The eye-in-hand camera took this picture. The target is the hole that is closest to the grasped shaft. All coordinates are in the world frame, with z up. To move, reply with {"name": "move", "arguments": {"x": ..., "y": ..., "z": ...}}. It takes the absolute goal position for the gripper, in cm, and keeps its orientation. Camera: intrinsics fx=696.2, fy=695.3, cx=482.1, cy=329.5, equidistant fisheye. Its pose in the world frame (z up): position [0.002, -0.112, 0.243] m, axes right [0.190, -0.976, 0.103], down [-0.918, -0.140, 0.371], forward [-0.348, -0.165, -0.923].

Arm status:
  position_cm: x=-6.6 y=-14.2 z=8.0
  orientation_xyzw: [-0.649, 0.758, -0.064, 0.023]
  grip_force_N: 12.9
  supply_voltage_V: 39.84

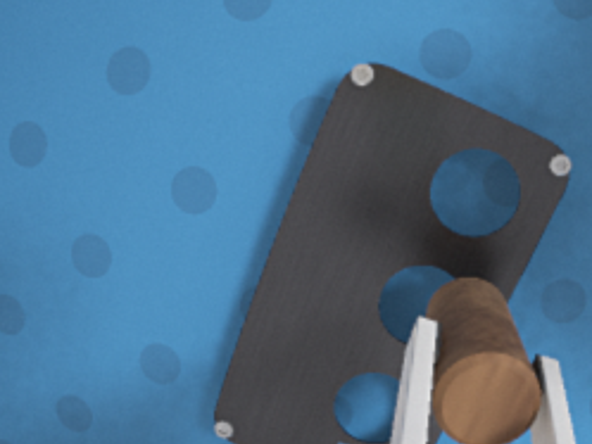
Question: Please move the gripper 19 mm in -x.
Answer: {"name": "move", "arguments": {"x": -8.5, "y": -14.2, "z": 8.0}}
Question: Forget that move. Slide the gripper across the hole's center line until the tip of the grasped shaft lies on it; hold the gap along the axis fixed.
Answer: {"name": "move", "arguments": {"x": -7.1, "y": -12.9, "z": 8.0}}
